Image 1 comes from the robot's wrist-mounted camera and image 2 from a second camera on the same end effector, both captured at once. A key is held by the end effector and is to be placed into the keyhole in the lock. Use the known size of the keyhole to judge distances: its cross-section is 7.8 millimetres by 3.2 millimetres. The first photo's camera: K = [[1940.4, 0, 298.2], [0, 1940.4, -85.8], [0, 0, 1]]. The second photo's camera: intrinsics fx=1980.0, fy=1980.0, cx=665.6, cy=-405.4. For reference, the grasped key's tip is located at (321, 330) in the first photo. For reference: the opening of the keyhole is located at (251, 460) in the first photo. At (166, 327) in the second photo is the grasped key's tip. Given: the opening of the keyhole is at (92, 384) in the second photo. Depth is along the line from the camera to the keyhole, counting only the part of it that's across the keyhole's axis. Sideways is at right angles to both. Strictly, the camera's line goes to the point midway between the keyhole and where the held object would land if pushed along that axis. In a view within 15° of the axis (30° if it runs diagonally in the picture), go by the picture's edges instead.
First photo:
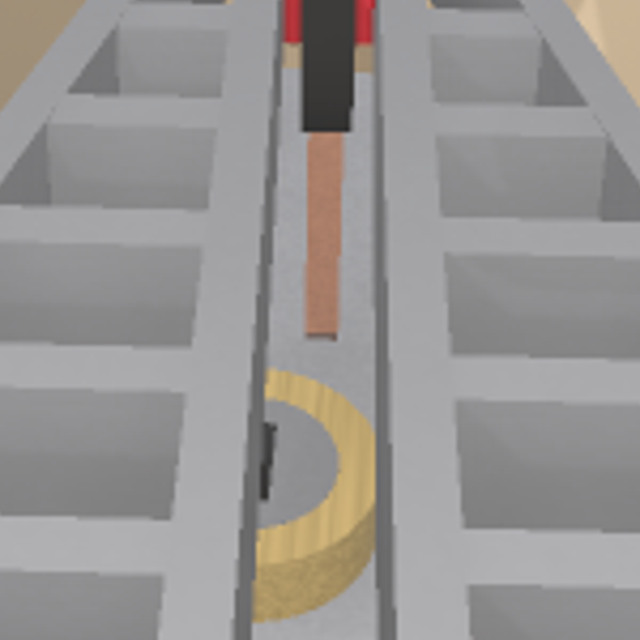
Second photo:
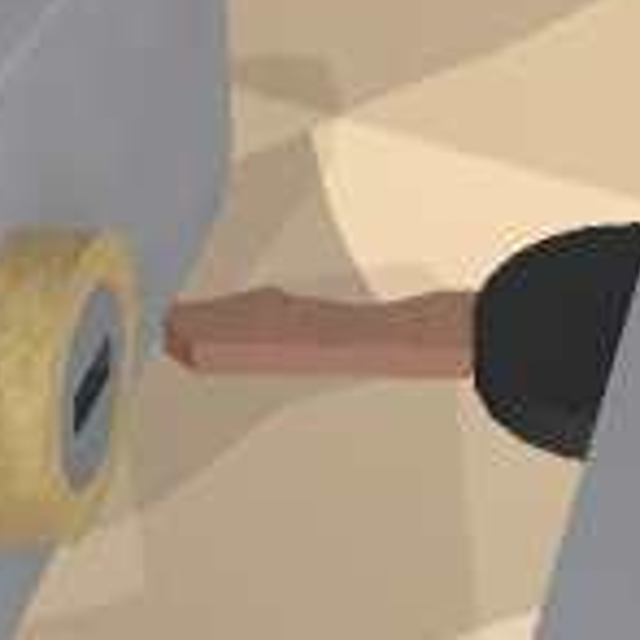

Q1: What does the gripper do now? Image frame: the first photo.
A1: Roll the key 3 degrees clockwise, as seen from its rear end. Move the key 5 mm to the left and 13 mm nearer to the camera. Then push it straight in.

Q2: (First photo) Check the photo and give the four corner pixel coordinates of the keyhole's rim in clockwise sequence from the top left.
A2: (234, 420), (277, 424), (268, 502), (223, 498)

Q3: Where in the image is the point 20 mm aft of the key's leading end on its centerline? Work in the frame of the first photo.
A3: (326, 128)

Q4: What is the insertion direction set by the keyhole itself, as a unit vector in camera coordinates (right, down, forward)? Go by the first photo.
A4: [-0.03, 0.86, 0.50]

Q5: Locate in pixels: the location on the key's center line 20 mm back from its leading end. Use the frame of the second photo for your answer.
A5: (435, 331)

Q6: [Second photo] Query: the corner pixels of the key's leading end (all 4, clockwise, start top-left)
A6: (169, 303), (172, 333), (164, 351), (161, 321)

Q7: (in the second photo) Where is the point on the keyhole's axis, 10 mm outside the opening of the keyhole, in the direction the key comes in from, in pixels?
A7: (240, 389)

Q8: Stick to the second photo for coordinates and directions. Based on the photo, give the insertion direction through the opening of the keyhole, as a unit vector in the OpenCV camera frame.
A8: [-1.00, -0.02, 0.03]

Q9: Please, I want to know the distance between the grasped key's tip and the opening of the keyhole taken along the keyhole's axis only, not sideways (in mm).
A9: 1 mm

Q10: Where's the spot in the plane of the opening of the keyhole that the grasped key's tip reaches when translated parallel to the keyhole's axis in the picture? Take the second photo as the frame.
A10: (152, 326)

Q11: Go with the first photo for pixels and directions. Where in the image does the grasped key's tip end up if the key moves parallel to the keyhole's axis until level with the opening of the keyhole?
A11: (321, 340)
